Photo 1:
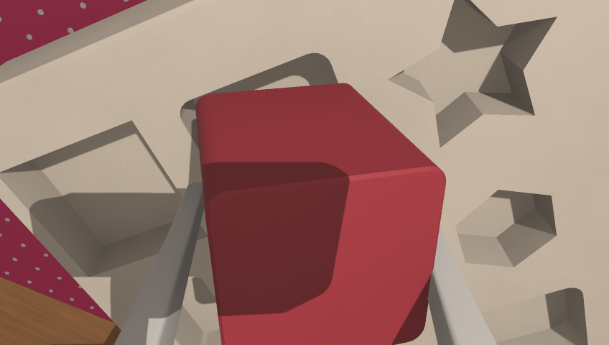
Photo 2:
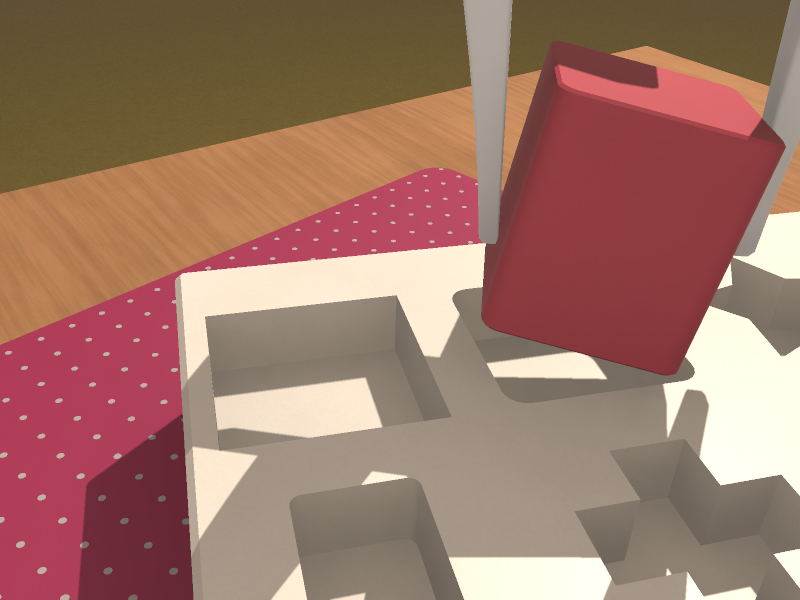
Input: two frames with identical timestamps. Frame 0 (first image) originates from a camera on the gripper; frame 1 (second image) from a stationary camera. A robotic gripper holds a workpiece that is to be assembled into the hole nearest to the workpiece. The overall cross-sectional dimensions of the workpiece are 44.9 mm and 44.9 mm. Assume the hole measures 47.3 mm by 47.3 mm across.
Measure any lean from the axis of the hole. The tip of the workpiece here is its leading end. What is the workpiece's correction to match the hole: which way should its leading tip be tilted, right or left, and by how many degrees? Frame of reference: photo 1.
Right, 11 degrees
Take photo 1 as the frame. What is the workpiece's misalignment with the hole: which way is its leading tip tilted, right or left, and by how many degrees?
Left, 11 degrees
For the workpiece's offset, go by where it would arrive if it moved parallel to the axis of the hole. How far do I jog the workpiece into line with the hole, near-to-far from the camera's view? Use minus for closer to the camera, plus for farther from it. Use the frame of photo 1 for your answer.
-1 mm
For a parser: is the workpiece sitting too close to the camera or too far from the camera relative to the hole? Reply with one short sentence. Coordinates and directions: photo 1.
It is too far from the camera.
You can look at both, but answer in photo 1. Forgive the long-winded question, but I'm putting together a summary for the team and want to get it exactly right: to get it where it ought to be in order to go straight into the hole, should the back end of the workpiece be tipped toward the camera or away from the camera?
Away
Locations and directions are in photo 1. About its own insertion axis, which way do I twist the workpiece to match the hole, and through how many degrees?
Counterclockwise, through 21 degrees.
